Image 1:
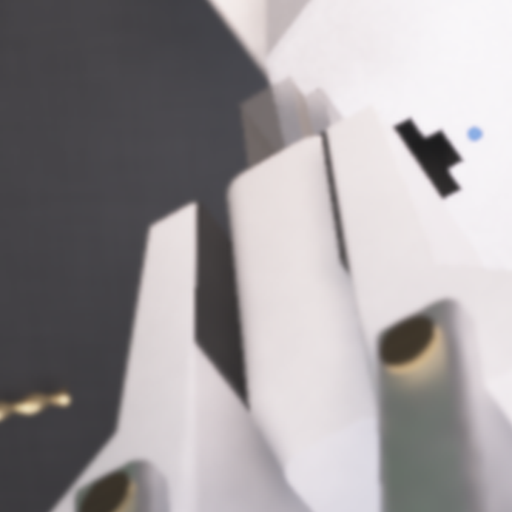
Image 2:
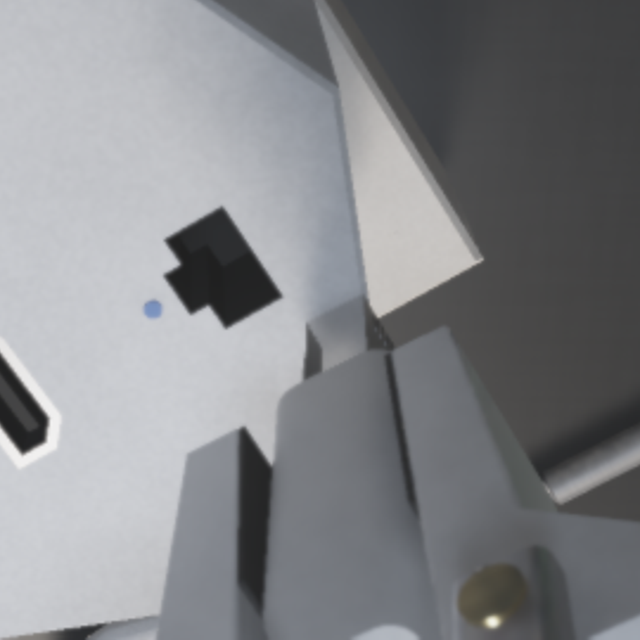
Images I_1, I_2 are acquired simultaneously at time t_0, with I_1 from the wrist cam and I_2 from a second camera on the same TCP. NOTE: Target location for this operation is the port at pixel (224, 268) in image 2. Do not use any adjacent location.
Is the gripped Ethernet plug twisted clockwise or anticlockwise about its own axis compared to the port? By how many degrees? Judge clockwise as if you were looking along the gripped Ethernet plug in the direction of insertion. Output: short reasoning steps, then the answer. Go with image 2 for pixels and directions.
Across its tip, its midline runs from [324, 370] to [400, 333]
Matched to the port, that would run from [324, 371] to [399, 332]
So it's rolled about 1° clockwise
Answer: 1° clockwise

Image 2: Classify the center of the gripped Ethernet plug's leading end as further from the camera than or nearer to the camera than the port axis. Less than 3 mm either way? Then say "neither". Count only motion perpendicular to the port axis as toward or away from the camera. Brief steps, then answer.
Image 2: tip at [362, 352], port at [224, 268]
Image 1: tip at [291, 124], port at [411, 167]
Let g be the gap along the axis, d the offset away from image 2's camera, and s the offset to the right in image 2
s ≈ 12.8 mm
In image 2 it looks 9.1 mm out along the axis: 0.44 g + 0.9 d - 0.09 s = 9.1
In image 1 it looks -6.8 mm out along the axis: 0.55 g - 0.83 d - 0.03 s = -6.8
Solving: g = 3.2 mm, d = 9.8 mm
Answer: further

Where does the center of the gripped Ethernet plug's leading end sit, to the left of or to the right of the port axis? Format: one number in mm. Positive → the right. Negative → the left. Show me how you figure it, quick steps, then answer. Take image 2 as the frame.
Tip at [362, 352], port at [224, 268]
Gap along the axis ≈ 3.1 mm
Pushed straight in, it lands at [358, 337]
Its miss has a component of 124.5 px to the right
Scale that way ≈ 9.71 px/mm
Offset = 124.5 / 9.71 = 12.8 mm
Answer: 12.8

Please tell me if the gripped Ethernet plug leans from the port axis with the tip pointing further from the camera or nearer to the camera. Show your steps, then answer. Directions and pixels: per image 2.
Tip at [362, 352]
30 mm back along its center line: [370, 522]
If it were straight, that would be at [400, 530]
The difference has a component of 10.6 px nearer to the camera
At about 10.25 px/mm, that's 10.6 / 10.25 = 1.0 mm
Its back end leans asin(1.0 / 30) = 2° that way, so its tip points further from the camera
Answer: further

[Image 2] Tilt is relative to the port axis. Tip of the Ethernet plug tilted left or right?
Right
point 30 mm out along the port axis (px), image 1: [444, 339]
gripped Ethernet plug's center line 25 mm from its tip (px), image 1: [319, 265]
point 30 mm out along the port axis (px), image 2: [230, 427]
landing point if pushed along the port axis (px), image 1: [291, 110]

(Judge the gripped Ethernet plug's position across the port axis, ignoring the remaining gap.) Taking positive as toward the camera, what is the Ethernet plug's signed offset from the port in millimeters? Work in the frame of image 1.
+9.3 mm
